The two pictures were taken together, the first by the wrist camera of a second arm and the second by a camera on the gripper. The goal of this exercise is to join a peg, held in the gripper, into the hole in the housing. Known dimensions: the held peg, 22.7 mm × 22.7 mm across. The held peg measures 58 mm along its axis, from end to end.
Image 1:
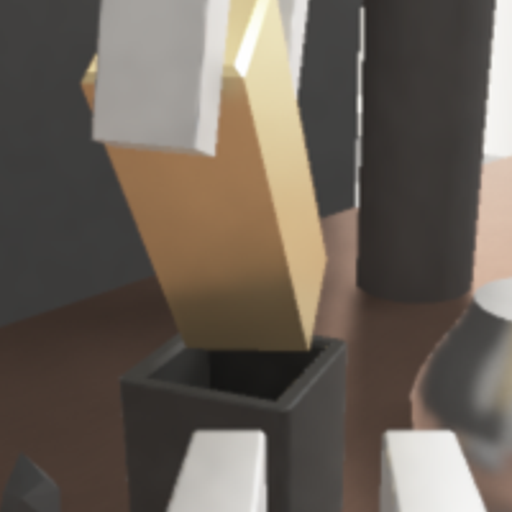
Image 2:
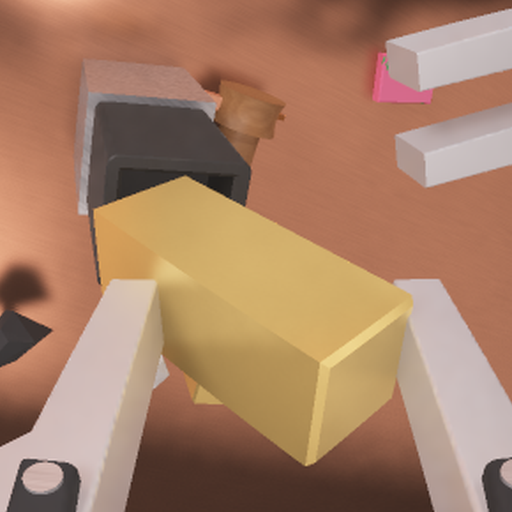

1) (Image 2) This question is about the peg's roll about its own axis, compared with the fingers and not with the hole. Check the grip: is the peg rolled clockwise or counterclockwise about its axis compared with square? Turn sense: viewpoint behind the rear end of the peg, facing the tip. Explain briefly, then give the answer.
Across its tip, its midline runs from (99,255) to (179,222)
Square in the fingers, that would run from (100,258) to (179,219)
So it's rolled about 4° clockwise
=> Clockwise
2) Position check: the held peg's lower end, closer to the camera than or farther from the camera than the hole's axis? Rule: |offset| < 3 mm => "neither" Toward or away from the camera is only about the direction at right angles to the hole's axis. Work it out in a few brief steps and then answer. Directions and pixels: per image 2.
Image 2: tip at (140,238), hole at (173,227)
Image 1: tip at (259,306), hole at (238,358)
Let g be the gap along the axis, d the offset away from image 2's camera, and s the offset to the right in image 2
s ≈ -7.4 mm
In image 2 it looks -0.4 mm out along the axis: 0.46 g + 0.88 d + 0.05 s = -0.4
In image 1 it looks 9.7 mm out along the axis: 0.91 g + 0.01 d - 0.41 s = 9.7
Solving: g = 7.4 mm, d = -3.9 mm
=> Closer
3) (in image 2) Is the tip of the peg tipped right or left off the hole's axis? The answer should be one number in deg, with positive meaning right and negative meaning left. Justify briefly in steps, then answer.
Tip at (140,238)
50 mm back along its center line: (324,359)
If it were straight, that would be at (189,393)
The difference has a component of 143.3 px right
At about 6.55 px/mm, that's 143.3 / 6.55 = 21.9 mm
Its rear end leans asin(21.9 / 50) = 26° that way, so its tip points left
=> -26
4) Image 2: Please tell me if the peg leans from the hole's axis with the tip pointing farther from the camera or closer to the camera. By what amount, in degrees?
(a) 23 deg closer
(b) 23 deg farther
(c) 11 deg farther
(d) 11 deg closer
d
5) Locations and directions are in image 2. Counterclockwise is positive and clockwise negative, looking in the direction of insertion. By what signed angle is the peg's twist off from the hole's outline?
+10°
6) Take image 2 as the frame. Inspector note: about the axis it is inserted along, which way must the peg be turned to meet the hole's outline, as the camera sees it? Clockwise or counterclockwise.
clockwise
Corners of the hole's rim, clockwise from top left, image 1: (143,374), (207,325), (325,343), (274,398)
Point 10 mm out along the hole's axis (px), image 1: (236,307)
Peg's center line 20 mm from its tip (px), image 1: (236,228)
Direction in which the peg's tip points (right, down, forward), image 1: [0.15, 0.64, 0.75]
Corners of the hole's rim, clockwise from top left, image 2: (123,172), (235,178), (218,276), (113,274)
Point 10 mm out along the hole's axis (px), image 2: (181,247)
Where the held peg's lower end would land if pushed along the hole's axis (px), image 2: (136,223)
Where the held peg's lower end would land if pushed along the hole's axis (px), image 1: (259,342)
